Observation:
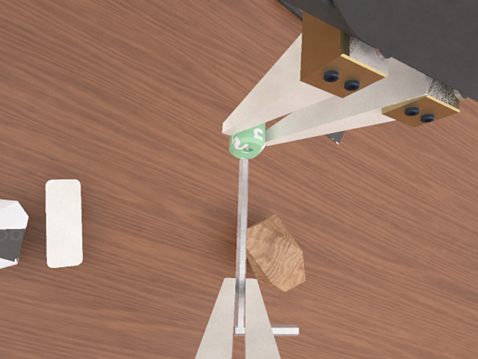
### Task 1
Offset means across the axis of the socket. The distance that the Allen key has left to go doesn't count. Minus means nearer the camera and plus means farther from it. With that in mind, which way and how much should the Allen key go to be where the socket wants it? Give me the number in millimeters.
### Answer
+4.5 mm
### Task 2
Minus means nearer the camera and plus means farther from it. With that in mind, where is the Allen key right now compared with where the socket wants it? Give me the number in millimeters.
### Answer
-4.5 mm
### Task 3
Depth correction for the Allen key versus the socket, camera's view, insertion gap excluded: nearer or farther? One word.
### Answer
farther
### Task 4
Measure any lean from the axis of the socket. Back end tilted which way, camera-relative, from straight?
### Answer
Away from the camera.
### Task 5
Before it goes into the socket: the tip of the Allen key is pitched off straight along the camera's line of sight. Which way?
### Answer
Toward the lens
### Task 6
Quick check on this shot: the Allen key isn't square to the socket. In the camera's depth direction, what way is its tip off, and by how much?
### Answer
Toward the camera, 7°
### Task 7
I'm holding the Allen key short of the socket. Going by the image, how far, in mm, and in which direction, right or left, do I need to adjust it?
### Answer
1.4 mm, right
